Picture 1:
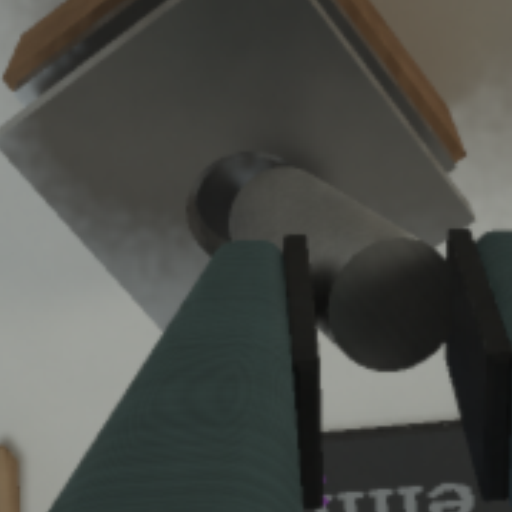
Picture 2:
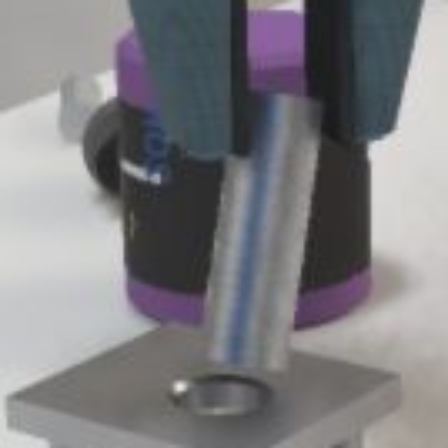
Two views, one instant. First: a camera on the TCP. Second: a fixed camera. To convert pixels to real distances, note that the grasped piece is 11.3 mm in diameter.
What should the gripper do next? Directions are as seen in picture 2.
Swing the grasped piece's rear end 10° left and 15° to the near side, pivoting on its tip. Shift the grasped piece 3 mm left and 1 mm to the near side. Then push it straight in.
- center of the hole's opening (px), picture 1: x=250, y=211
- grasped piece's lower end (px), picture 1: x=282, y=221
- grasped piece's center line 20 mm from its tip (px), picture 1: x=341, y=265
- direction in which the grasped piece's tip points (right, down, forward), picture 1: [-0.27, -0.23, 0.93]
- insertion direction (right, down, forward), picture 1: [-0.03, -0.44, 0.90]
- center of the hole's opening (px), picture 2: x=219, y=393
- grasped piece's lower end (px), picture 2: x=242, y=362
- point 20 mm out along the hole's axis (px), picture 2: x=214, y=243
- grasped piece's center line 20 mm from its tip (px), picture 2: x=264, y=206
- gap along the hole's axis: 4 mm
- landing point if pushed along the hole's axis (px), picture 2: x=243, y=389
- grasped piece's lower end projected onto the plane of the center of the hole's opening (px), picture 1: x=281, y=207
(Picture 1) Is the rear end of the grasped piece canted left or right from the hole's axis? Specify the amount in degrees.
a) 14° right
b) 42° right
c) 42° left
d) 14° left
a
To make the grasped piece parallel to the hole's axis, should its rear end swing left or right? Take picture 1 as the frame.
left
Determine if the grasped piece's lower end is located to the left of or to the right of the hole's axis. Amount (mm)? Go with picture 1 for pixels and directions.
3 mm right
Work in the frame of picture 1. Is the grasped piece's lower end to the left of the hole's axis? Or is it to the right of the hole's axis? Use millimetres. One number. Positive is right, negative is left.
3
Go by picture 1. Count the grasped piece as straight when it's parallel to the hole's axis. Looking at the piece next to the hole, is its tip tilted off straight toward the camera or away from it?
Its tip is tilted off away from the camera.
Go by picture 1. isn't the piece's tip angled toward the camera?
no
